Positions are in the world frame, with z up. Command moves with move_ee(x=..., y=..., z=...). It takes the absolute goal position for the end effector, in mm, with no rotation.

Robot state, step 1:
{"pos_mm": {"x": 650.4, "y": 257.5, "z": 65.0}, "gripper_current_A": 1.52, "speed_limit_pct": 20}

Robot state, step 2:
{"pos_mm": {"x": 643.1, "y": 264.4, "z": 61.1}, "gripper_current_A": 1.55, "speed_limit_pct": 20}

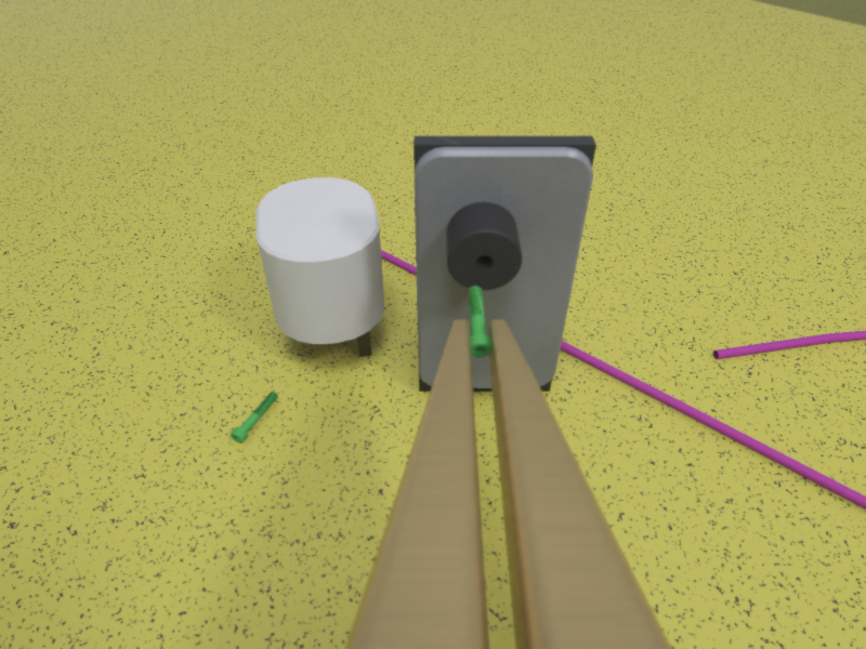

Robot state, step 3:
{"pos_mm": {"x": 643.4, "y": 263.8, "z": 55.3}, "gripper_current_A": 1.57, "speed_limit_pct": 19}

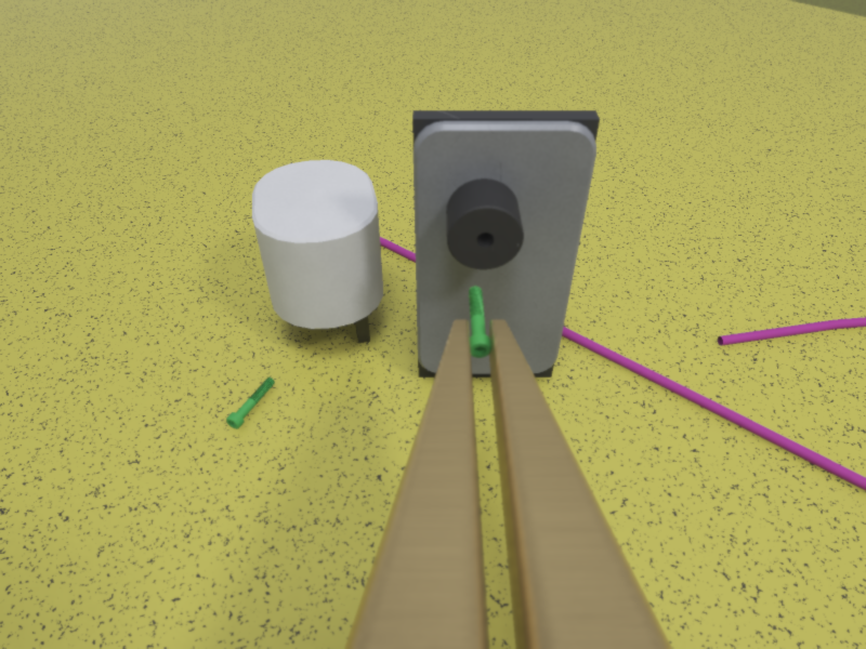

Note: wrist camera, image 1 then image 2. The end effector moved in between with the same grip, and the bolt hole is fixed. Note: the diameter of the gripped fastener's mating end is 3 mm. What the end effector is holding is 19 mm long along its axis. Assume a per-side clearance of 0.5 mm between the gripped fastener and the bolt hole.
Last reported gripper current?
1.57 A
